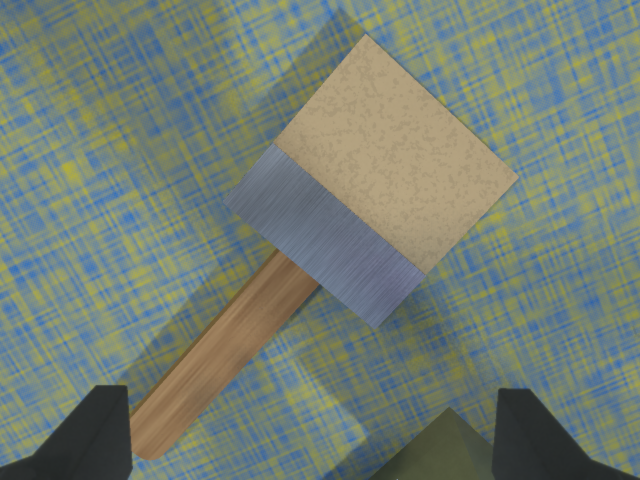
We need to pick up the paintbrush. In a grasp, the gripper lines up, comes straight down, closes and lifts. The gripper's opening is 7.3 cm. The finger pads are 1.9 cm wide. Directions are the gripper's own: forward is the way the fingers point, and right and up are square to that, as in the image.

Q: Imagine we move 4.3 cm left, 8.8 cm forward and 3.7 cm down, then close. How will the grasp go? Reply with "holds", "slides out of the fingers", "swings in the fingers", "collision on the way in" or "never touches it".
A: never touches it

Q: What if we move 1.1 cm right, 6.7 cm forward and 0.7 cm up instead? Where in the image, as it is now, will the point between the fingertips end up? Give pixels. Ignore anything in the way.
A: [351, 292]

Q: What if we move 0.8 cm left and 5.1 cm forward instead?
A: [284, 333]

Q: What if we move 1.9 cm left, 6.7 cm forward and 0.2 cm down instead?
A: [251, 319]

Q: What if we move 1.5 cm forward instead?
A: [313, 395]

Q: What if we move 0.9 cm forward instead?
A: [313, 406]

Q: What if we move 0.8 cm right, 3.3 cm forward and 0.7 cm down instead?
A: [343, 387]
